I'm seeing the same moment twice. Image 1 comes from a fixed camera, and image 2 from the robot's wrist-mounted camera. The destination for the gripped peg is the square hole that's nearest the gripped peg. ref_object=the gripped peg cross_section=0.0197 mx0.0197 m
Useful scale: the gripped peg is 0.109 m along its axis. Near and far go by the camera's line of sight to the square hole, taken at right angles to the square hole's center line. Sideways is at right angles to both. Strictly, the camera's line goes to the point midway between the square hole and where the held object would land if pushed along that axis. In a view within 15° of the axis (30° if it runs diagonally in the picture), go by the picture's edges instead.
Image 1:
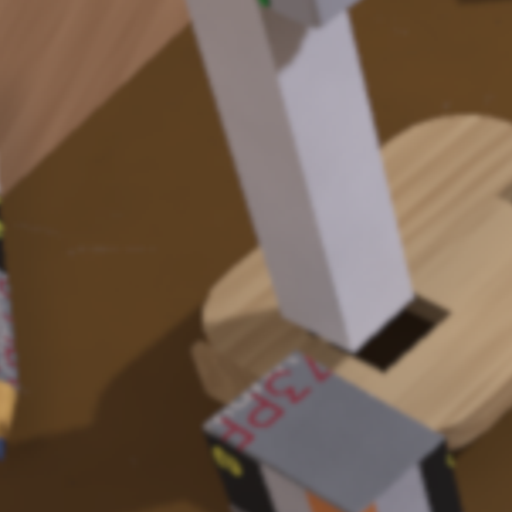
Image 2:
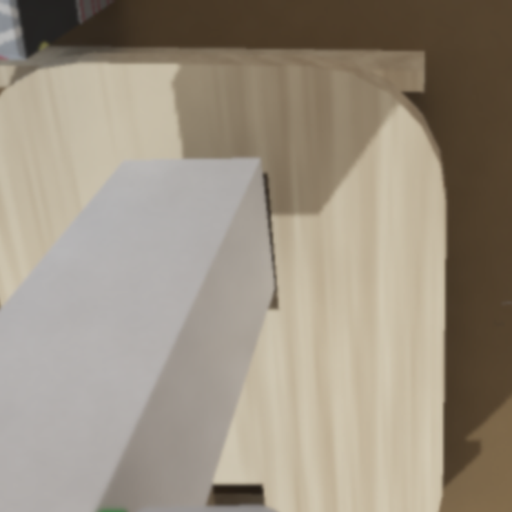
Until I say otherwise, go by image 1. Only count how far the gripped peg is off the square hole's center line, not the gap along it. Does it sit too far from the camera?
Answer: No.
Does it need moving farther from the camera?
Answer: Yes.
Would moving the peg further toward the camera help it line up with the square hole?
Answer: No
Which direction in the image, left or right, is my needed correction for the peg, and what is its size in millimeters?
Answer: Right, 5.7 mm
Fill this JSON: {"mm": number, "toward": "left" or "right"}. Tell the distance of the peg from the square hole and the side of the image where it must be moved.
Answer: {"mm": 5.7, "toward": "right"}
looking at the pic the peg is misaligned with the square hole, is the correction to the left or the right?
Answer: to the right
